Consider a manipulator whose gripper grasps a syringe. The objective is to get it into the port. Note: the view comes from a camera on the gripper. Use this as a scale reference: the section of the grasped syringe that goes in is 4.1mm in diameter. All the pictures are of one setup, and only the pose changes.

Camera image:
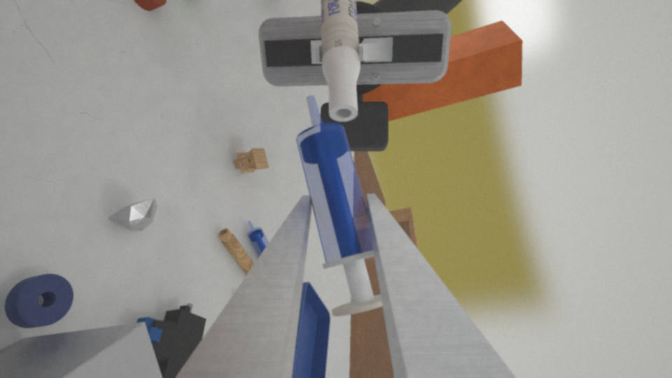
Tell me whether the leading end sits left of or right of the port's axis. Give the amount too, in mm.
Left, 13.2 mm

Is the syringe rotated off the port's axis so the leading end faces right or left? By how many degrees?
Left, 13 deg

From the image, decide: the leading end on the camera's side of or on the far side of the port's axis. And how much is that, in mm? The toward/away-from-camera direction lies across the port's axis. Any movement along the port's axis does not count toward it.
Camera's side, 15.2 mm

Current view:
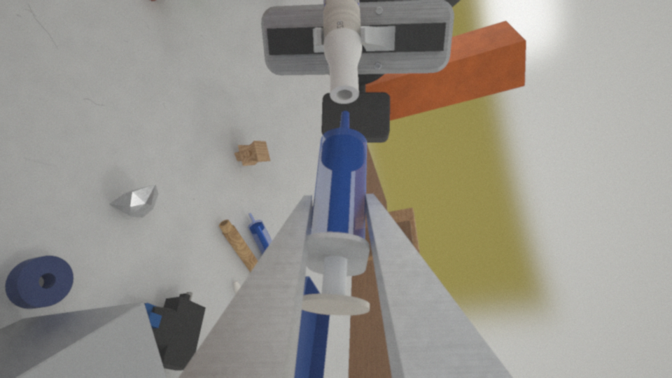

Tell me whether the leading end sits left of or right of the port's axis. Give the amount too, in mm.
Right, 0.2 mm

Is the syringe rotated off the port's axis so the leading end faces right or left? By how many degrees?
Right, 4 deg

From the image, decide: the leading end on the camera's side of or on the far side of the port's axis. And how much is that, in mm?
Far side, 0.1 mm

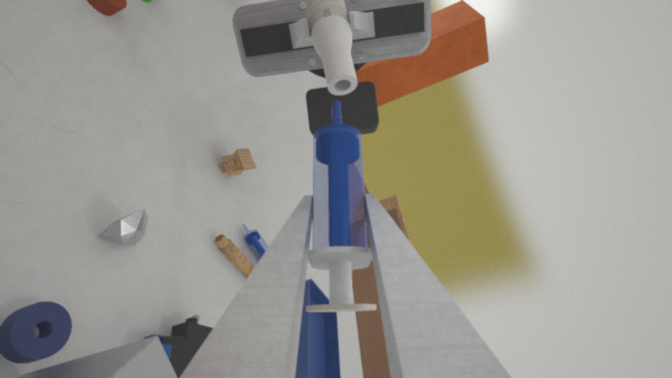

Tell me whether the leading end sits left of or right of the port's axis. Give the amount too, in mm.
Left, 3.9 mm

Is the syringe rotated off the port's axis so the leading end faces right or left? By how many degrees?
Right, 9 deg

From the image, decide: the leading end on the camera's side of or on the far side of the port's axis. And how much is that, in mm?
Far side, 0.4 mm

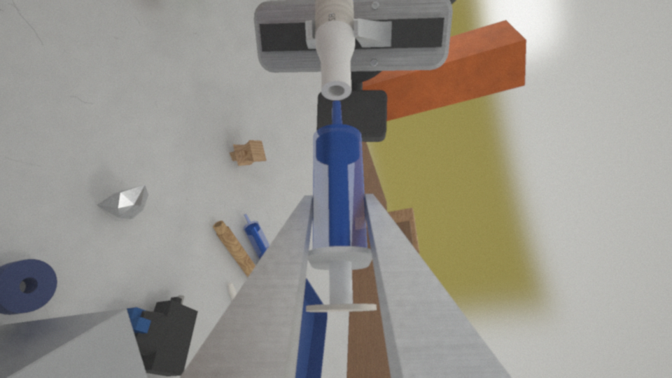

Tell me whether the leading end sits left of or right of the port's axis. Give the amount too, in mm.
0.0 mm

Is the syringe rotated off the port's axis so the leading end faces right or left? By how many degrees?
0 deg

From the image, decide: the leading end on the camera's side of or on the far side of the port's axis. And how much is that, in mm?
0.0 mm
